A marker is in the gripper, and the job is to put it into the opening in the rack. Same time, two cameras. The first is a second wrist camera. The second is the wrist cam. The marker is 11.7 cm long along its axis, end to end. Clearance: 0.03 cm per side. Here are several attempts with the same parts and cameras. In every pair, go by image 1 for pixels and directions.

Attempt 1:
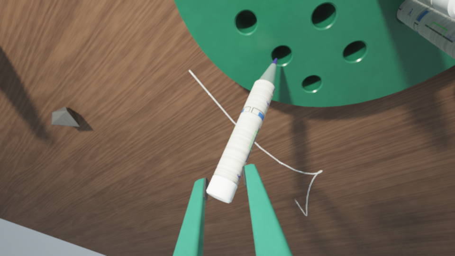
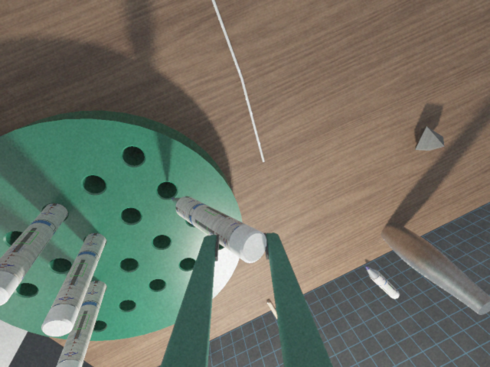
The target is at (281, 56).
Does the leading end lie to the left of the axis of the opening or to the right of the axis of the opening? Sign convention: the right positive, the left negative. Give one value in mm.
-4.5
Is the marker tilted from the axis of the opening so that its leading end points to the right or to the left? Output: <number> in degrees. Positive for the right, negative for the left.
20.6
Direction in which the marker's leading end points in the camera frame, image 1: [0.39, -0.83, 0.40]

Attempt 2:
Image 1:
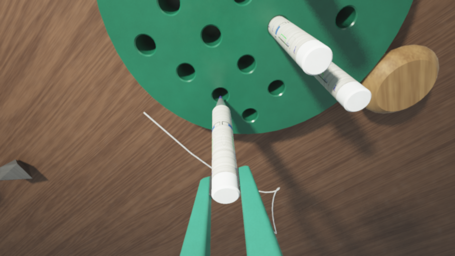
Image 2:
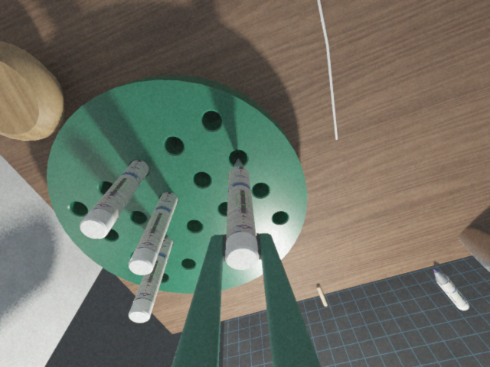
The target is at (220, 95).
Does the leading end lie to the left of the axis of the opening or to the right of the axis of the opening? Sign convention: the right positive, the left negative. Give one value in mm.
0.0
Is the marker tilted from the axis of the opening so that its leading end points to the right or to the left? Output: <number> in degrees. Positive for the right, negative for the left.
0.2
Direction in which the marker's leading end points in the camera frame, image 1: [-0.05, -0.60, 0.80]

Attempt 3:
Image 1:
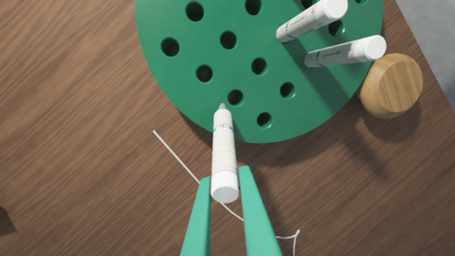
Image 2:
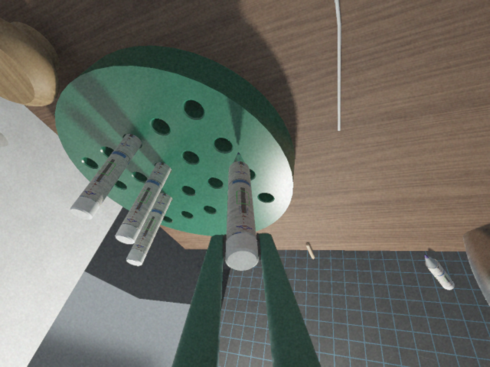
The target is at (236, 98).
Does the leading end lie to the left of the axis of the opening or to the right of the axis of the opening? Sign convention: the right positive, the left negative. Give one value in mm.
-14.9
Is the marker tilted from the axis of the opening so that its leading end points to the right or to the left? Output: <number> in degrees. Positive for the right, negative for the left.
5.4
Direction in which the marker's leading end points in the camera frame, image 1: [-0.04, -0.55, 0.83]
